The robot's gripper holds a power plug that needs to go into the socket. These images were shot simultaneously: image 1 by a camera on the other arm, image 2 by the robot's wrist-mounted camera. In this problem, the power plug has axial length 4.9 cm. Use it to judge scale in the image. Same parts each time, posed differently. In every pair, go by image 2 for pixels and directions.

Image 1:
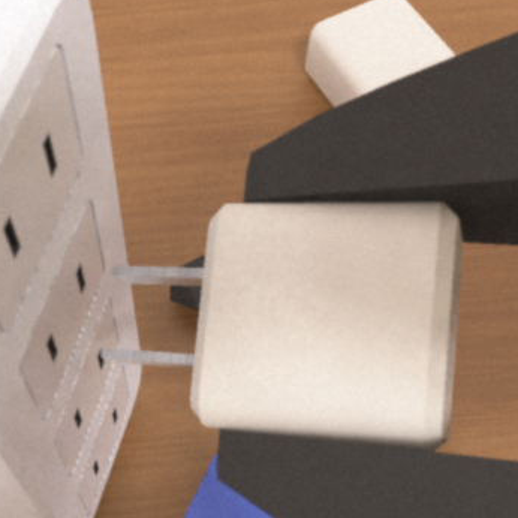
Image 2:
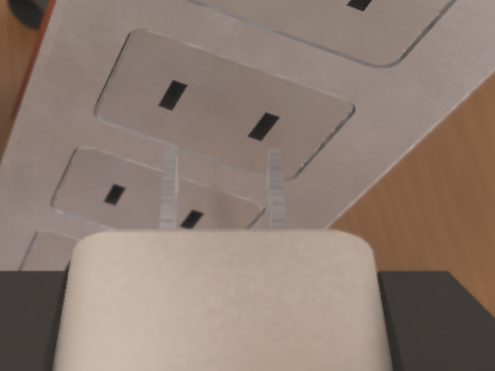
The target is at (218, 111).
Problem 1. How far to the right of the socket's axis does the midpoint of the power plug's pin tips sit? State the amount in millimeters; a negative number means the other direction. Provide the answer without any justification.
1.9
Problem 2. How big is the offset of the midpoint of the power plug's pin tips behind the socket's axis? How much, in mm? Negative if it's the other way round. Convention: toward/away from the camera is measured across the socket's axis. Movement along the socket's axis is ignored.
0.8
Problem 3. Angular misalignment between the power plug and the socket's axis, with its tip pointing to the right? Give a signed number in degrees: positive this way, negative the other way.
-8
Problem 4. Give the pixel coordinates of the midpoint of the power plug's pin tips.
(222, 165)
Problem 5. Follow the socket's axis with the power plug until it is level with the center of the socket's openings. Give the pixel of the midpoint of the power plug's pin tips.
(231, 117)

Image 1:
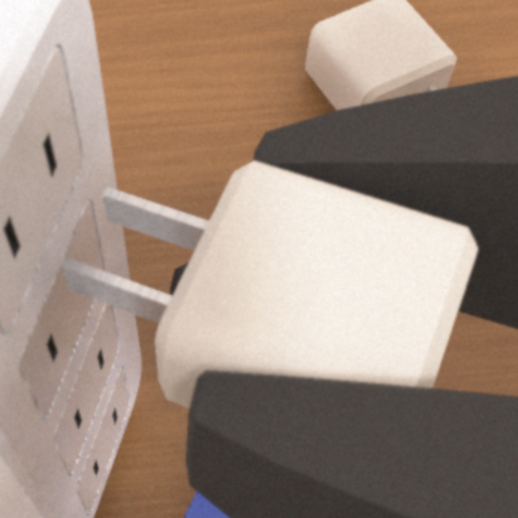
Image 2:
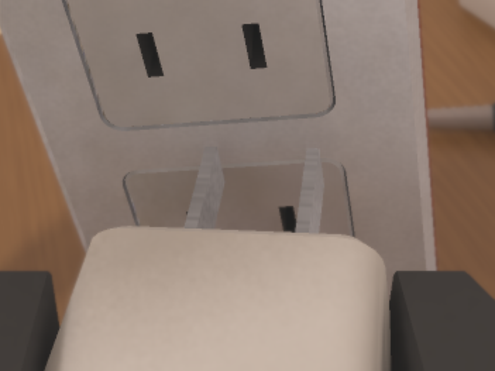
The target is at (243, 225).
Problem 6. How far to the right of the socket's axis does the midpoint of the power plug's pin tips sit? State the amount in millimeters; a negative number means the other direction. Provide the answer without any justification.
2.3
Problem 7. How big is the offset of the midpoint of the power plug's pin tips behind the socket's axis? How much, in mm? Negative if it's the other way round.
-15.7
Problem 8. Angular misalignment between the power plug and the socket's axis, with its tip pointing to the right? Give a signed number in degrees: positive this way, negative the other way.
6
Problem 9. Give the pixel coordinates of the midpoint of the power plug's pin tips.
(265, 163)
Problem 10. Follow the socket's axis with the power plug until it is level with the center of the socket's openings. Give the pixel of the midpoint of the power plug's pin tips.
(266, 145)

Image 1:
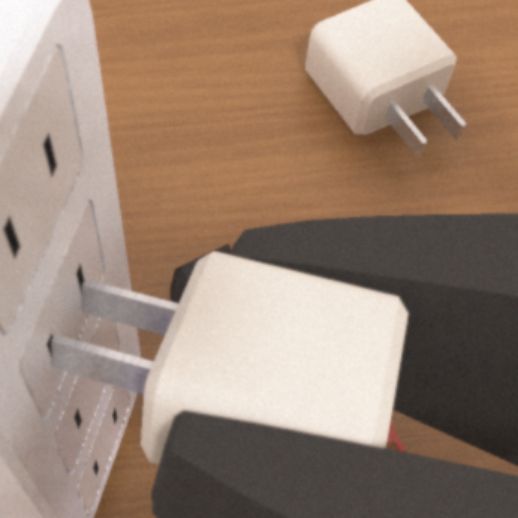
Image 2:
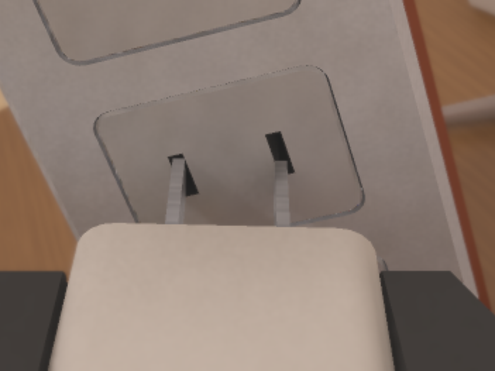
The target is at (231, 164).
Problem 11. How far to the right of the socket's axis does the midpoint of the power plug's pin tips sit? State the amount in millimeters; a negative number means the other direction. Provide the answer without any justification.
-0.2
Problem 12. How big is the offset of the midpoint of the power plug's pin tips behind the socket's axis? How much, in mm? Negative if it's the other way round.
1.9
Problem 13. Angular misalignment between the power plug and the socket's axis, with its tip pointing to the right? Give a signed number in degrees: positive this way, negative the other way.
0
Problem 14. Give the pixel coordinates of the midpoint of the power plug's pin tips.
(229, 177)
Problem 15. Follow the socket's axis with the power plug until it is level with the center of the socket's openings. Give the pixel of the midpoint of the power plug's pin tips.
(229, 176)
